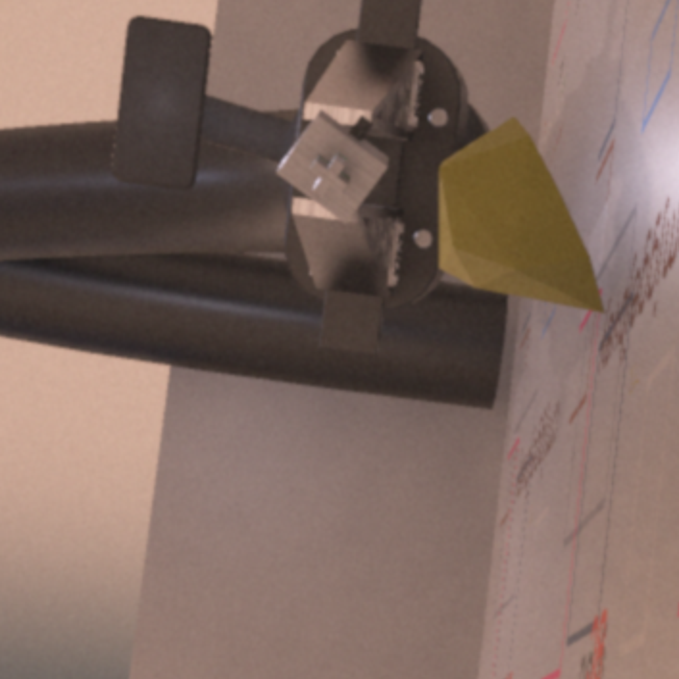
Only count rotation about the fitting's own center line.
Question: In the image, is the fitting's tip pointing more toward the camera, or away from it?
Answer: toward
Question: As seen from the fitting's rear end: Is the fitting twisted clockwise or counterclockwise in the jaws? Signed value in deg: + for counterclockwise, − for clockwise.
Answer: +29
